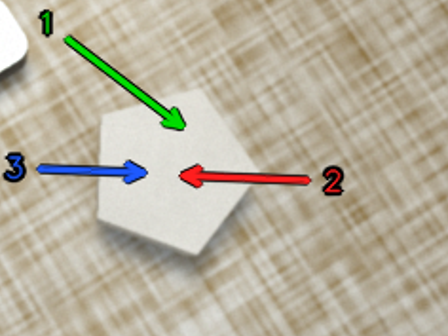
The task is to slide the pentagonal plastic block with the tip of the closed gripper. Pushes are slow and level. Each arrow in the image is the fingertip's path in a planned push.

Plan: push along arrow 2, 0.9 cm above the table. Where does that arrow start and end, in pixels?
From [307, 180] to [183, 175]

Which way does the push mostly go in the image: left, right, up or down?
left

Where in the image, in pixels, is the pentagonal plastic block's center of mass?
[167, 173]

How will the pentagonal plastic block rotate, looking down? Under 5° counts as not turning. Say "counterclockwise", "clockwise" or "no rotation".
no rotation
